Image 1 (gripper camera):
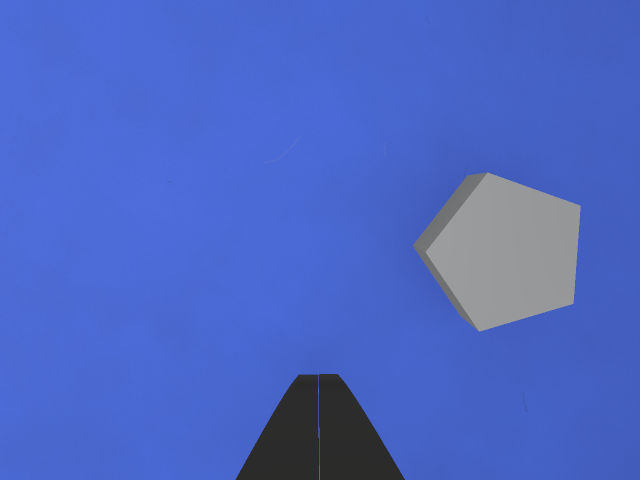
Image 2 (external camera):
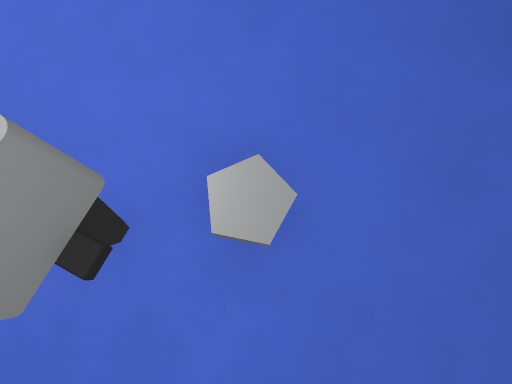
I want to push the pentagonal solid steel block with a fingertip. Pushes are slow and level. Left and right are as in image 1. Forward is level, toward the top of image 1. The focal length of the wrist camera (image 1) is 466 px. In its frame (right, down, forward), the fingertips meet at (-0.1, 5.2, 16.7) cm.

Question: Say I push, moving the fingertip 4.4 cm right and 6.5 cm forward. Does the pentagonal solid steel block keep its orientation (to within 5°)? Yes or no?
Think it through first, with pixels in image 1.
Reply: The push goes from (318, 385) to (444, 203).
In image 1, it goes mostly up.
The center of mass is at (497, 250). Projected to the push's height, it's at (491, 248).
The push's line passes left of the center of mass.
Pushing up, left of the center of mass, turns it clockwise.
Answer: No

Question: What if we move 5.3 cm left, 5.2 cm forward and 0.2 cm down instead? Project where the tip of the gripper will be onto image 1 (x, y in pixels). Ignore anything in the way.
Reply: (167, 241)
